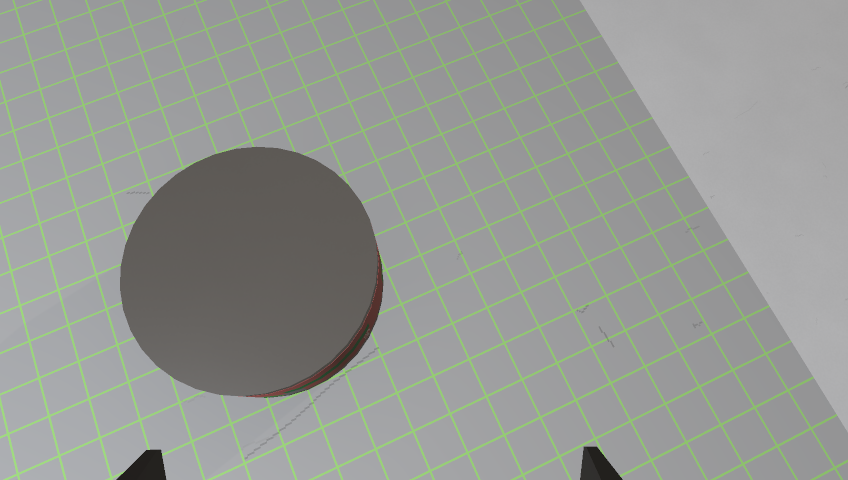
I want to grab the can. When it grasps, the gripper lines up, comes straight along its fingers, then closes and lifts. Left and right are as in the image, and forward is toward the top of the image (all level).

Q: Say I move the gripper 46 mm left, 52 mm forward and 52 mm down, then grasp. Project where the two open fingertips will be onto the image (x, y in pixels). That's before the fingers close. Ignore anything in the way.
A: [111, 287] and [395, 286]

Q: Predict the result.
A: It's held firmly, and lifts cleanly.

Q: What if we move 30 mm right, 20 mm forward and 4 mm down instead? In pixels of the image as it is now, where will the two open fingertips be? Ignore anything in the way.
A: [303, 380] and [690, 378]

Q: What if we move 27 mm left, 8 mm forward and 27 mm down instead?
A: [111, 426] and [457, 424]
